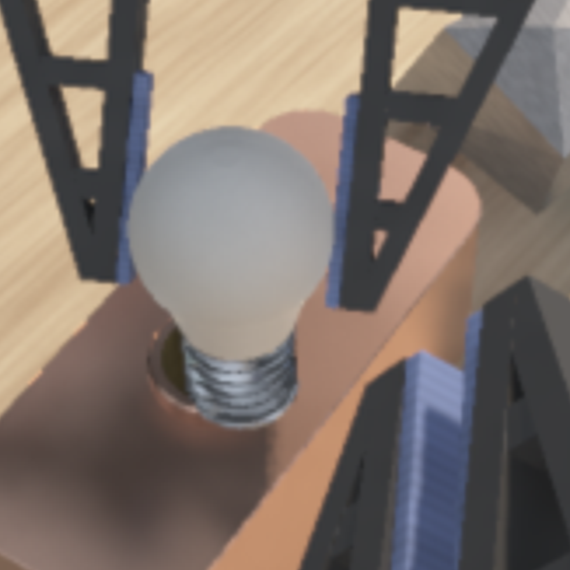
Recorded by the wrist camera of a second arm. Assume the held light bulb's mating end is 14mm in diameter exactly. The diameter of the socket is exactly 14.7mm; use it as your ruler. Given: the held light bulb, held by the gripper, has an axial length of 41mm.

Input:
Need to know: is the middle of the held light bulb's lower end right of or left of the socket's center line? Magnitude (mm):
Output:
right, 3.0 mm
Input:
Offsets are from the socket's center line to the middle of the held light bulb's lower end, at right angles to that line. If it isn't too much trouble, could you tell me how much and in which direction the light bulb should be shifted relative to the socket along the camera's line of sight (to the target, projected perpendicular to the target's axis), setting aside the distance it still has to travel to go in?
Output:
7.7 mm away from the camera
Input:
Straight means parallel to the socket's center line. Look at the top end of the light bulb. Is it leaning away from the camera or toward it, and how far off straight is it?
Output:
Away from the camera, 3 degrees
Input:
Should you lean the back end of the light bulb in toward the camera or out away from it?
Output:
toward
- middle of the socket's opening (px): x=217, y=355
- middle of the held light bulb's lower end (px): x=243, y=388
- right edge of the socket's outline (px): x=274, y=353
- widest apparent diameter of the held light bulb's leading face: 108 px
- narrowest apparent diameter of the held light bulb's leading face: 84 px
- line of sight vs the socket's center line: 37°
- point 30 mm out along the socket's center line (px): x=210, y=201
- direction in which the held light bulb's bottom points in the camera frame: [0.01, 0.69, 0.72]
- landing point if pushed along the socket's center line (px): x=243, y=403
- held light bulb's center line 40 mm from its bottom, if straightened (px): x=235, y=173
